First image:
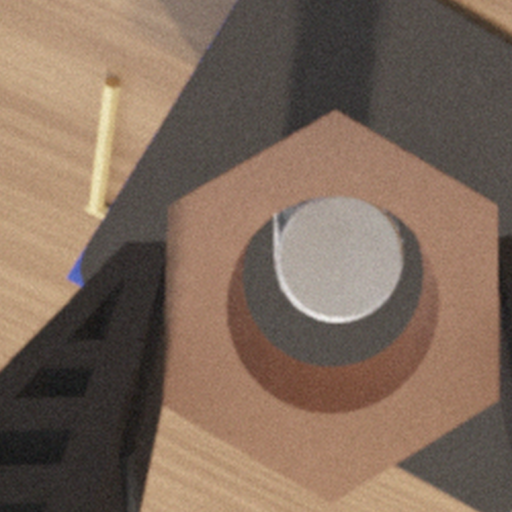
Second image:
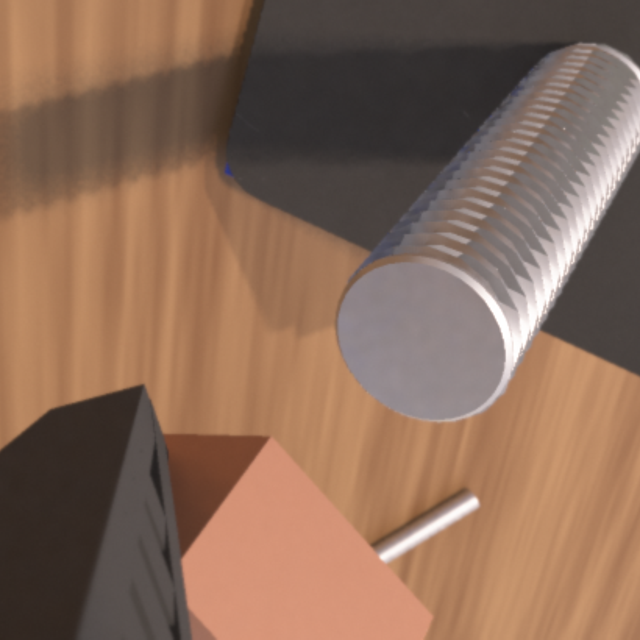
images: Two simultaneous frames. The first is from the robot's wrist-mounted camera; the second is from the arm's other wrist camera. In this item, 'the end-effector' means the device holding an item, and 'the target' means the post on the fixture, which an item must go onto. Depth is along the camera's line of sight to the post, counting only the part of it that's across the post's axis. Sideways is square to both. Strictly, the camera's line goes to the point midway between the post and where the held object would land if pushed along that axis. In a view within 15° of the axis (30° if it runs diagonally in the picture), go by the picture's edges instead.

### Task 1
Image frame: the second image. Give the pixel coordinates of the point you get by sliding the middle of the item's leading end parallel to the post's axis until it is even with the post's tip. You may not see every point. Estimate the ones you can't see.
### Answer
(385, 372)

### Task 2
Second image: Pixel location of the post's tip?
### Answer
(419, 343)

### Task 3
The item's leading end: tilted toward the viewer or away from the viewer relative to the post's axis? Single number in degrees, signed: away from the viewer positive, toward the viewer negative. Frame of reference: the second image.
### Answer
-3

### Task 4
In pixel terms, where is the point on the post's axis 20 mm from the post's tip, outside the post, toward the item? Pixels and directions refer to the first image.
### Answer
(353, 290)

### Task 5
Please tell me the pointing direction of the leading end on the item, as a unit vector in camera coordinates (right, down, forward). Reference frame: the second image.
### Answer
[0.40, -0.46, 0.79]

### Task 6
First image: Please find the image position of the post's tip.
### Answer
(340, 257)

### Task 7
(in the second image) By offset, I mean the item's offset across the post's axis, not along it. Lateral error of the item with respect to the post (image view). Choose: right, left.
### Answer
Left

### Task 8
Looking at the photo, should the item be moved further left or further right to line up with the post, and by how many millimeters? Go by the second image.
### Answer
Further right, 1 mm

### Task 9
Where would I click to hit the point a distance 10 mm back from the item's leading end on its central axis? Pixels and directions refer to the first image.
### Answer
(333, 294)

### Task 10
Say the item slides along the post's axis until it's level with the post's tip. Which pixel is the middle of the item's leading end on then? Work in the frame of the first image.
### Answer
(318, 227)

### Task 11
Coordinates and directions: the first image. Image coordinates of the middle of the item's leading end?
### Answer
(333, 273)

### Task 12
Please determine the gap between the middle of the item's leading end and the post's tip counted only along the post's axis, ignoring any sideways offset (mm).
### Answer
31 mm

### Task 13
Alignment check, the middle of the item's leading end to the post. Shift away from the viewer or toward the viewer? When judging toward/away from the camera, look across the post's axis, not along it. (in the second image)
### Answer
Toward

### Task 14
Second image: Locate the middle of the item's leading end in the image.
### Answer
(224, 594)

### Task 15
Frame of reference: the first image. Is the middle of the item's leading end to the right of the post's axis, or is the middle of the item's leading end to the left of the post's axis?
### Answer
Left

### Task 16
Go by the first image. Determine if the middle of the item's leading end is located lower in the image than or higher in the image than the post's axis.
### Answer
Higher

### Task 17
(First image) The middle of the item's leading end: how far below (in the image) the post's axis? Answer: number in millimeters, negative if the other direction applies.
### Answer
-4
